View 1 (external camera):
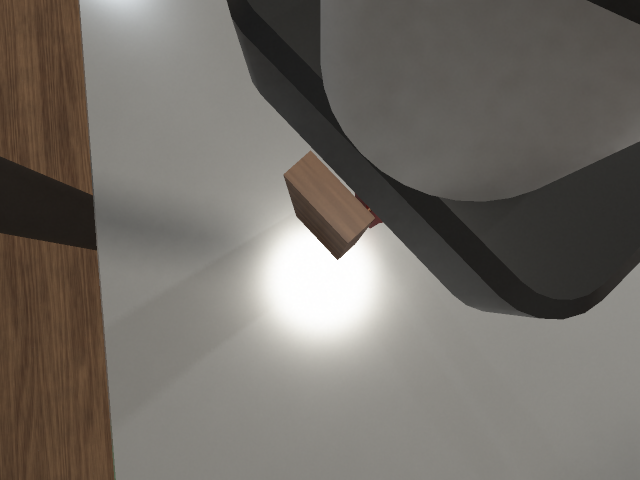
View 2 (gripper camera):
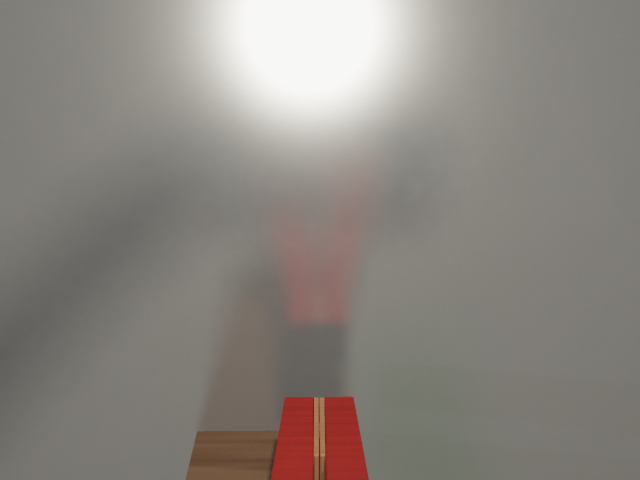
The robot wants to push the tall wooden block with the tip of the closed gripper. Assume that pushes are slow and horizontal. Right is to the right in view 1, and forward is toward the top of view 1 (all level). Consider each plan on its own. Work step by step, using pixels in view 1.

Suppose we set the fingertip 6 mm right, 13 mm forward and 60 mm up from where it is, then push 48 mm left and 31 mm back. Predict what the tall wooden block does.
Center of mass: (326, 216)
Path: (397, 161) to (298, 223)
The push is 75 mm up, and the edge of the base is 9 mm past the center of mass.
Tipping takes table friction over about 0.1, and most tables have more.
Answer: It starts to tip over.

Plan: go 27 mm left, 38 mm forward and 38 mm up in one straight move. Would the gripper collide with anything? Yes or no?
Path of the gripper's tip: (369, 213) to (327, 132)
Height above the table: 14 mm to 52 mm
Nothing is in the way.
Answer: No

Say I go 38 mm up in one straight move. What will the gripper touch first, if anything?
Path of the gripper's tip: (369, 213) to (377, 199)
Height above the table: 14 mm to 52 mm
Nothing is in the way.
Answer: Nothing

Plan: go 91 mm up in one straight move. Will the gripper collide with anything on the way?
Path of the gripper's tip: (369, 213) to (397, 168)
Height above the table: 14 mm to 106 mm
Nothing is in the way.
Answer: No
